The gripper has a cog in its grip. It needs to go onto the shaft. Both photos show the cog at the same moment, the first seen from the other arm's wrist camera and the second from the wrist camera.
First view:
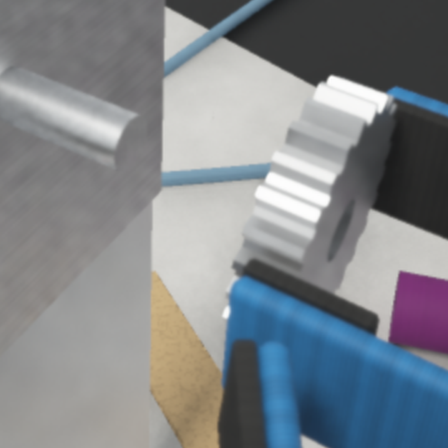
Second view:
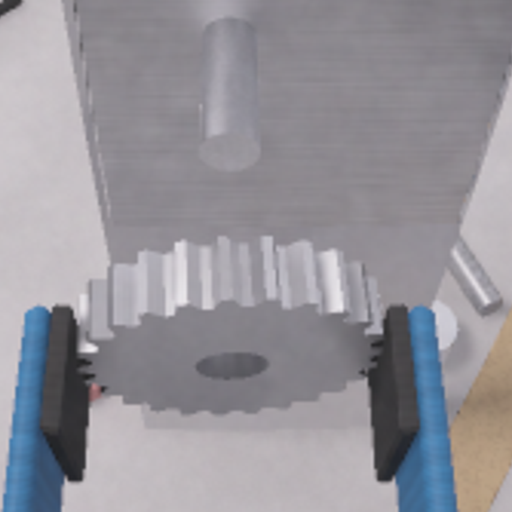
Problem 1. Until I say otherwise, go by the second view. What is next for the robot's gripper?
Tilt the cog's rear end 3 degrees left and 3 degrees toward the camera, pivoting on its leading end. Then guide it straight on.
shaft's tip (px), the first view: (130, 143)
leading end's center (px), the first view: (287, 208)
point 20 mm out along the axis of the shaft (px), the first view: (261, 197)
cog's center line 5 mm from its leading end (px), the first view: (324, 223)
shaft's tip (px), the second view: (229, 152)
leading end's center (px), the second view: (228, 310)
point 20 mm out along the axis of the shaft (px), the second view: (229, 282)
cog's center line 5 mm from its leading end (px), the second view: (231, 348)
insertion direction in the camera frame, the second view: [0.00, -0.74, 0.67]
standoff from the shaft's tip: 23.8 mm
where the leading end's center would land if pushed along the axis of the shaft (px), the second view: (228, 152)
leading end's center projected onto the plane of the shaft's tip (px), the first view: (130, 143)
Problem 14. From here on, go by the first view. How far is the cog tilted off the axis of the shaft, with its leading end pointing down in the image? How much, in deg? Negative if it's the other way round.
0
